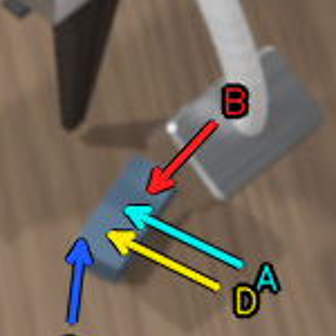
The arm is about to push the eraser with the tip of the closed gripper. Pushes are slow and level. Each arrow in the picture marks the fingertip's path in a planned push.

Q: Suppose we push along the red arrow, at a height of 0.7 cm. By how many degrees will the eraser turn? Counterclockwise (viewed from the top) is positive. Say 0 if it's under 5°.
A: 0
